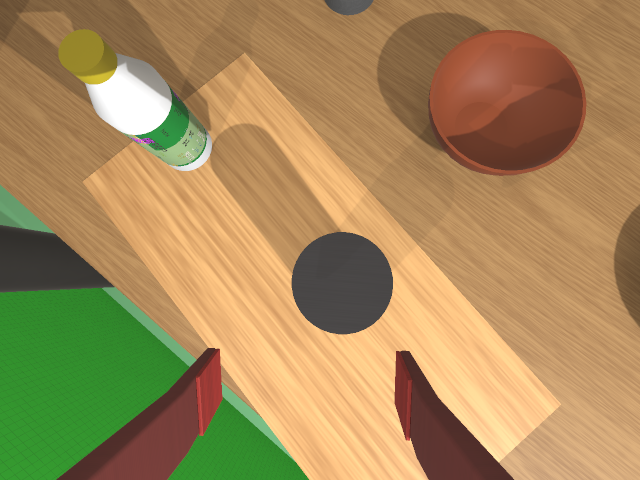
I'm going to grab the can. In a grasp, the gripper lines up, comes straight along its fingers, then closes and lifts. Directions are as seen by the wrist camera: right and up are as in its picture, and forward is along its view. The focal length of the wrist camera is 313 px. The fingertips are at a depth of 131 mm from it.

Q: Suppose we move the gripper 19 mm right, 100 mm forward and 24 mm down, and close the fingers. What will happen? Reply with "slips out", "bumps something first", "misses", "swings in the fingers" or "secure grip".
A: misses

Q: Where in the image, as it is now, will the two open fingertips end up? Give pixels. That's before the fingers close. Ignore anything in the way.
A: (289, 348) and (388, 349)

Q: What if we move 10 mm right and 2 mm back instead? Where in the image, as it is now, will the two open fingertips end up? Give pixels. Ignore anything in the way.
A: (244, 375) and (421, 378)

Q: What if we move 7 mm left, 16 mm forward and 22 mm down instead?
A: (217, 405) and (371, 408)
